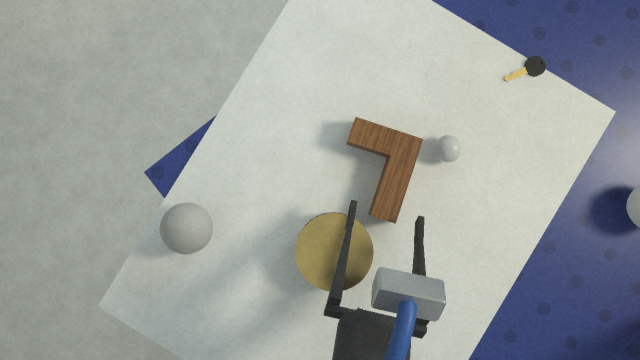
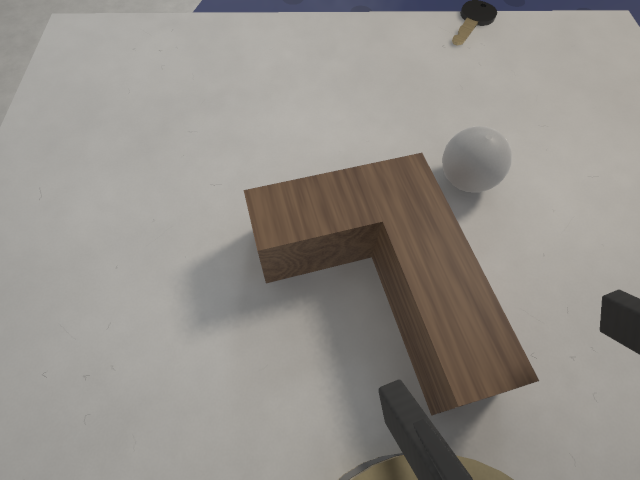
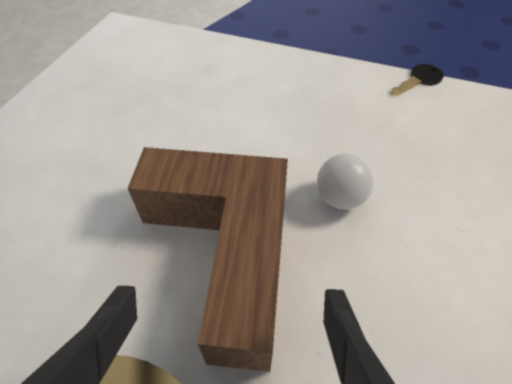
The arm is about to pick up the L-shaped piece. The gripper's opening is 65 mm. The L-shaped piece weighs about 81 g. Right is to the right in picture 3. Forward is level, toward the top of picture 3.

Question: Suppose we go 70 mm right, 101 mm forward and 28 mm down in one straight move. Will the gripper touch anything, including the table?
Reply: Yes.
